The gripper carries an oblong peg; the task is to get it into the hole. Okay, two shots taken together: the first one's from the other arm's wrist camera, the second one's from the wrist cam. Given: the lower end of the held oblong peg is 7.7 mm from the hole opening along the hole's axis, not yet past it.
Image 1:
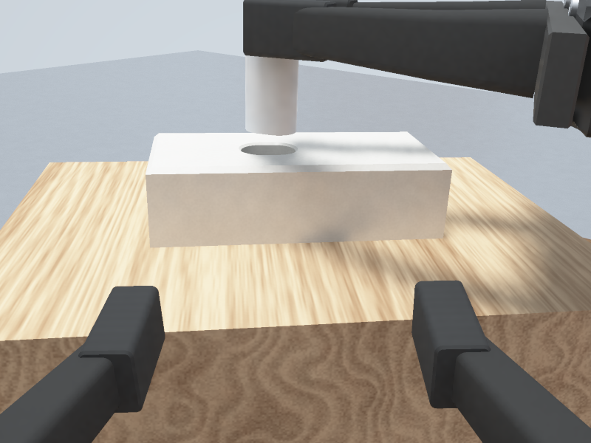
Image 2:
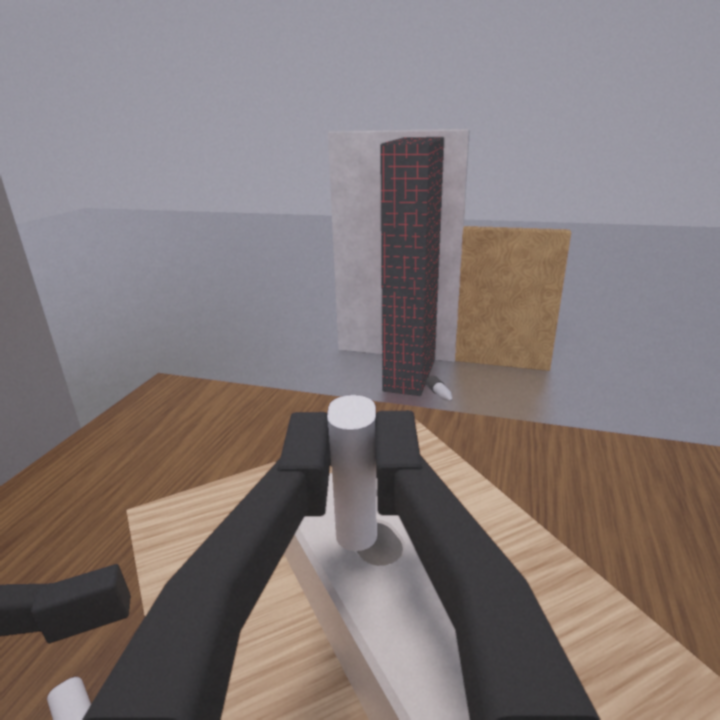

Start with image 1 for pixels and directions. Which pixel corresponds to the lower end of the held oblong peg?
(271, 130)
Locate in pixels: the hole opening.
(268, 148)
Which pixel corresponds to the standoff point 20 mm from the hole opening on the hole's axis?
(269, 86)
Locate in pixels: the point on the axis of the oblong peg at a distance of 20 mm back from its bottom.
(272, 63)
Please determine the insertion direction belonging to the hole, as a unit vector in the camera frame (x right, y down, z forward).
[-0.03, 0.92, 0.38]
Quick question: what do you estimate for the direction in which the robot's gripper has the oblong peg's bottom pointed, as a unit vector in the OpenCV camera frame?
[-0.03, 0.92, 0.38]
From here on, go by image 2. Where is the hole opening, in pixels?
(376, 541)
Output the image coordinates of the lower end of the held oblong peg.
(356, 529)
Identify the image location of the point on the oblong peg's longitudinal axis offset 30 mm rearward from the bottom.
(353, 443)
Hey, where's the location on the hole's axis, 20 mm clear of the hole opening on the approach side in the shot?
(375, 488)
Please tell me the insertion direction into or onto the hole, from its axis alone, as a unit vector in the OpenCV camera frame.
[0.03, 0.90, 0.44]
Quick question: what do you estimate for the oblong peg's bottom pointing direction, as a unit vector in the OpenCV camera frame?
[0.03, 0.90, 0.44]
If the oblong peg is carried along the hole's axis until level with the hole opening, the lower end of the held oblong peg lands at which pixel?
(357, 549)
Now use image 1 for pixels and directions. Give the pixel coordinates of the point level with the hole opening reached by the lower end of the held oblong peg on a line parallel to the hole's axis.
(270, 154)
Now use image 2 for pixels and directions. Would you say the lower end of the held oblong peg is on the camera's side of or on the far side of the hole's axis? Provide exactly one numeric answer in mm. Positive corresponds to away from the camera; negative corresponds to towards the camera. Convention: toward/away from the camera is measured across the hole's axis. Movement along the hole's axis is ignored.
-3.0
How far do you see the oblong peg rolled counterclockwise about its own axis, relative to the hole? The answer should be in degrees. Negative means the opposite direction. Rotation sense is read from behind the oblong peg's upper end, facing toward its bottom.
-29
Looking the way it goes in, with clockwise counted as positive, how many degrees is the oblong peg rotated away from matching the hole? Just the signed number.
+29
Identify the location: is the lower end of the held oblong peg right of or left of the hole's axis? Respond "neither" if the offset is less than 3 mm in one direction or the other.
Left
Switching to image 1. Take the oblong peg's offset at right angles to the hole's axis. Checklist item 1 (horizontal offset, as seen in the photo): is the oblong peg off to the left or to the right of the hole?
Right
